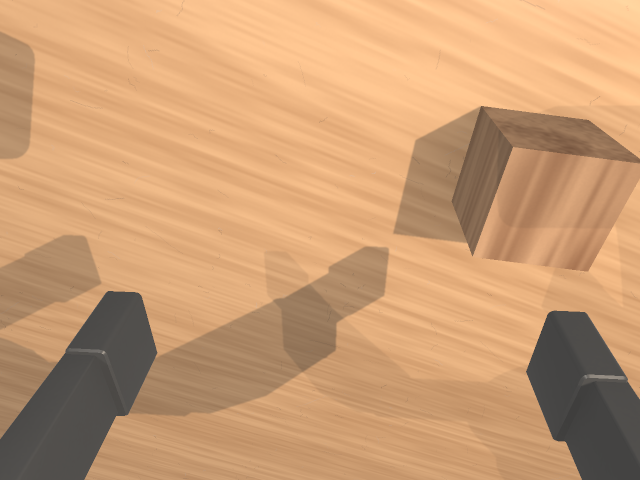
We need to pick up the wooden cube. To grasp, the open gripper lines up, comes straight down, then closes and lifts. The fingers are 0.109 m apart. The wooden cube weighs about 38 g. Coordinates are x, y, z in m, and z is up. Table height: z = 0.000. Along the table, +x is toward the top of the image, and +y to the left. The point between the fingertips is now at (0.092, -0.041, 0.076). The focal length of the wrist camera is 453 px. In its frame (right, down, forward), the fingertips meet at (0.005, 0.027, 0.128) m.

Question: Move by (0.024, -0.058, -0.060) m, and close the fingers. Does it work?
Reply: Yes.
